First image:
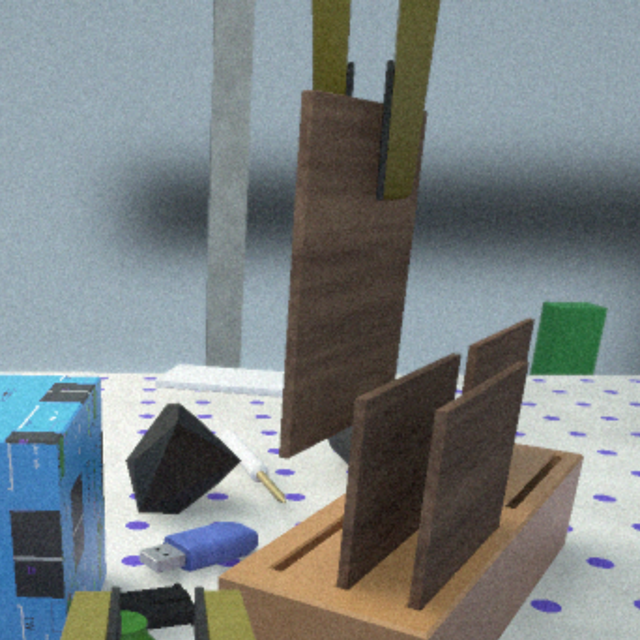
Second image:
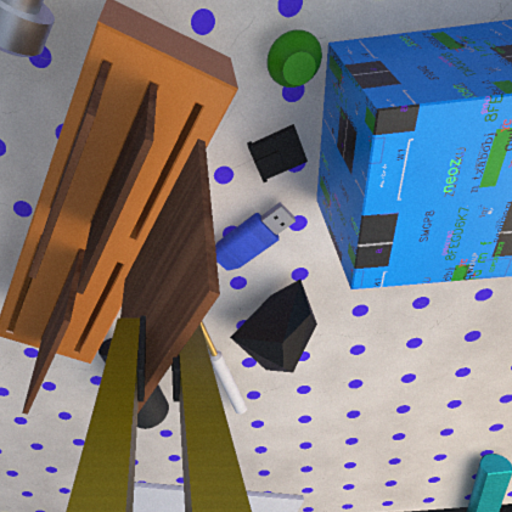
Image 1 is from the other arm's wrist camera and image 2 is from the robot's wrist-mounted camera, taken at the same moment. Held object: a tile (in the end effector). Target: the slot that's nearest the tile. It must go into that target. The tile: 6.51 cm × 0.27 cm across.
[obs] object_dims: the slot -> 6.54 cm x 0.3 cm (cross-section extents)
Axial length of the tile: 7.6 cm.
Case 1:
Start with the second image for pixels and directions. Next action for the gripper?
It's lined up and straight, so slide it straight in.

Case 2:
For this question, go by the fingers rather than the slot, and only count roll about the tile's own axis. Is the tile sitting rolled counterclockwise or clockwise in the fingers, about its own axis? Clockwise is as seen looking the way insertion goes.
Clockwise
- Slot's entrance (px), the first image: (331, 529)
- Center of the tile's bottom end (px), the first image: (341, 428)
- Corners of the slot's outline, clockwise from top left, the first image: (270, 567), (372, 495), (382, 497), (281, 570)
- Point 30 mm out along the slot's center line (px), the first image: (341, 424)
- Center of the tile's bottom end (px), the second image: (160, 217)
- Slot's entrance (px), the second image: (162, 178)
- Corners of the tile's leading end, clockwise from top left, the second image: (197, 138), (205, 141), (131, 281), (124, 279)
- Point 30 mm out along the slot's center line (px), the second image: (161, 219)
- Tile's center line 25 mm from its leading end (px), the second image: (159, 259)
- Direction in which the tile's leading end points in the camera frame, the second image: [0.02, -0.66, 0.75]
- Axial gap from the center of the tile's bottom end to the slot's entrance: 28.9 mm
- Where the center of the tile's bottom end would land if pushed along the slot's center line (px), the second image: (162, 178)
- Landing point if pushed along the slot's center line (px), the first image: (332, 529)

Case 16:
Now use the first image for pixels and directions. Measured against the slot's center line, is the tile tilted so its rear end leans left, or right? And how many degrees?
0°

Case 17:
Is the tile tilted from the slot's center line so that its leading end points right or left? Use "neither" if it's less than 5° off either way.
neither
